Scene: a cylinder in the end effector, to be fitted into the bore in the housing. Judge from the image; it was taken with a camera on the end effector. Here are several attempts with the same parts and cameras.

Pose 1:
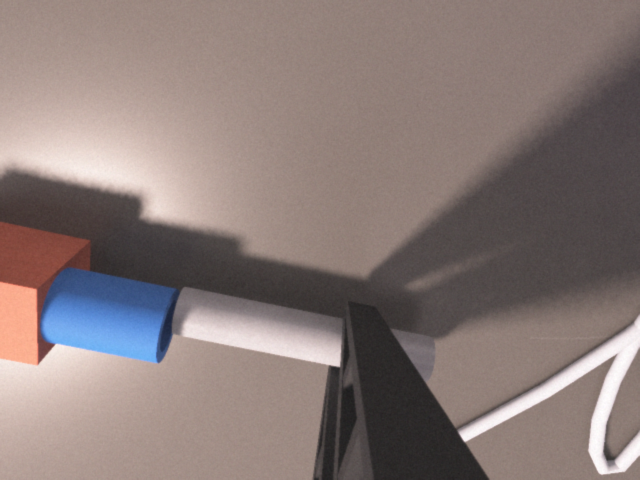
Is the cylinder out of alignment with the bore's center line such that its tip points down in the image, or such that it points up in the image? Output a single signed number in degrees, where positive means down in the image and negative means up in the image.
0

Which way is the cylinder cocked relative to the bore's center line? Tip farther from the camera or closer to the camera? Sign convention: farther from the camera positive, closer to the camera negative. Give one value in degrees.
0

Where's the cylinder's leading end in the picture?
[179, 310]

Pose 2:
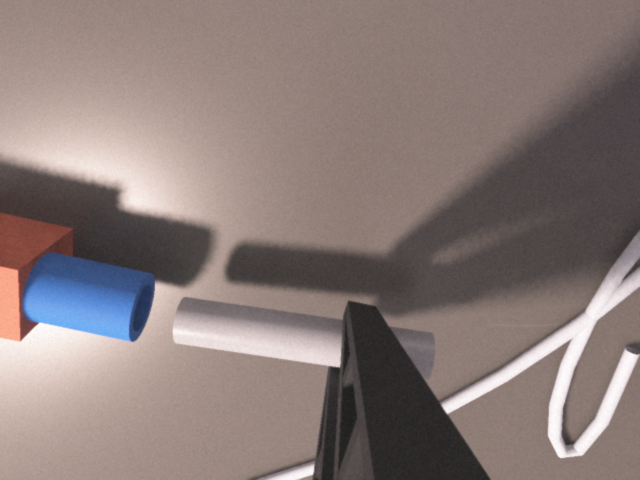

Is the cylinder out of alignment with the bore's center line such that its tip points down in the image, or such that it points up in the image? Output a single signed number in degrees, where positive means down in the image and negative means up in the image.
3

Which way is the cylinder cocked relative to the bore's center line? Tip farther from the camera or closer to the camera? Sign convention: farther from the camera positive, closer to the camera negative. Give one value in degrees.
6

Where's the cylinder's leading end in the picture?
[181, 319]

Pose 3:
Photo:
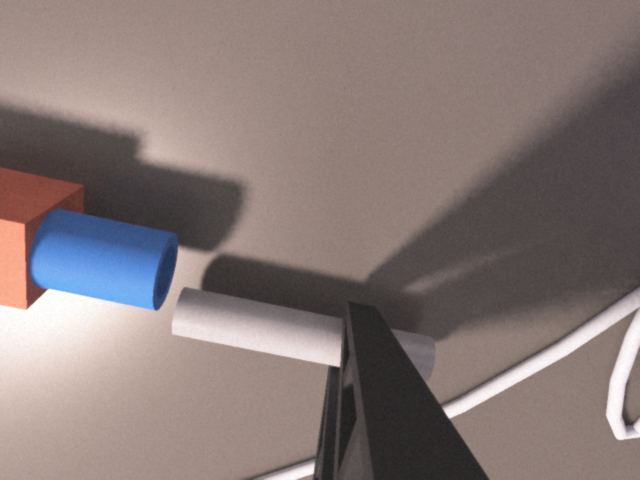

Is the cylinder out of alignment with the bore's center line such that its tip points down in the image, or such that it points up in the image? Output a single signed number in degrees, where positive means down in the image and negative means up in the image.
0

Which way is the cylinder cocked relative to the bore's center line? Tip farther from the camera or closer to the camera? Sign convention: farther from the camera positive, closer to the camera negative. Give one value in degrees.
0

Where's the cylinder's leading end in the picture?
[179, 310]

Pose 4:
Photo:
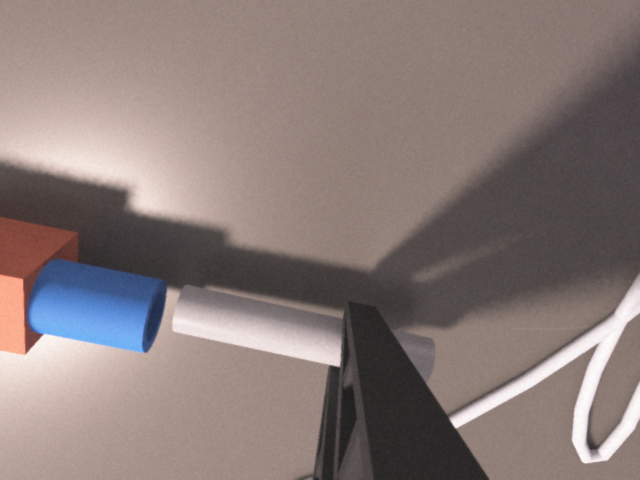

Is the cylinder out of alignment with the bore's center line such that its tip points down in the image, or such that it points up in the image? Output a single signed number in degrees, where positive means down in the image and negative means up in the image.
-1

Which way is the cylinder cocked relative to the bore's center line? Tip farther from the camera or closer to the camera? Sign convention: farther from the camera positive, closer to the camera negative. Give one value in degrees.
2

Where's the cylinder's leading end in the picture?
[180, 307]

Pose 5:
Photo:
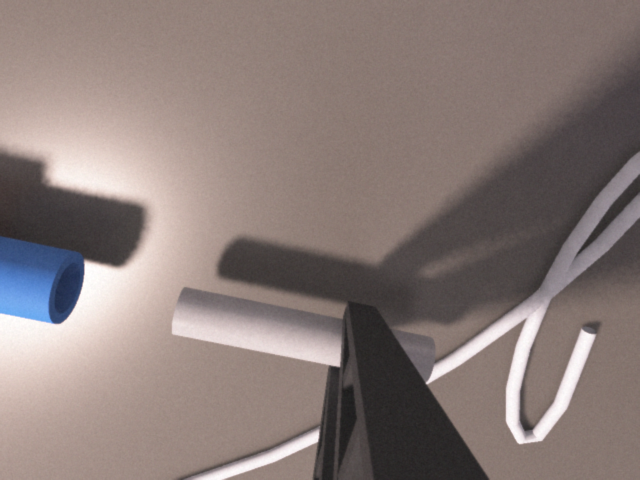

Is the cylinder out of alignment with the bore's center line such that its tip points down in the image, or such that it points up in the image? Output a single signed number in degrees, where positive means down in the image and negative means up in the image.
0

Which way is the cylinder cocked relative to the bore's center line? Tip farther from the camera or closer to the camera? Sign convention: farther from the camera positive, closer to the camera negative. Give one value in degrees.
0

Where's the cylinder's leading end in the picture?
[179, 310]

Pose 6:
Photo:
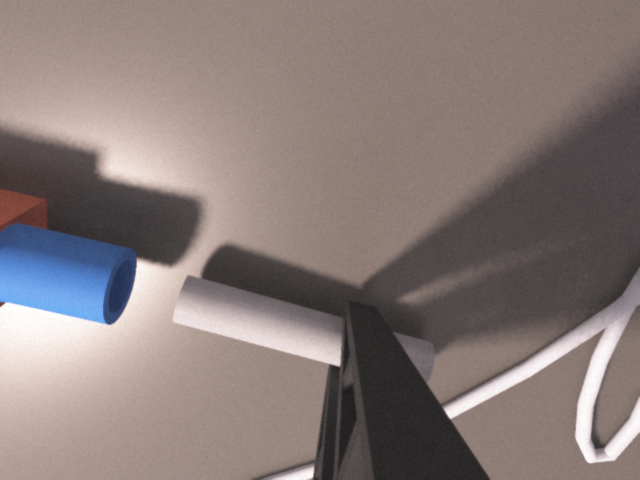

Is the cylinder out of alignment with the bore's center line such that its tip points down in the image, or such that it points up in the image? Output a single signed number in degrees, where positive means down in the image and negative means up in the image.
-3

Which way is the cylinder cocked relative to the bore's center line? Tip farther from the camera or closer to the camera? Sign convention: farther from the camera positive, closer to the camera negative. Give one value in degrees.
-5

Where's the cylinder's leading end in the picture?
[181, 298]
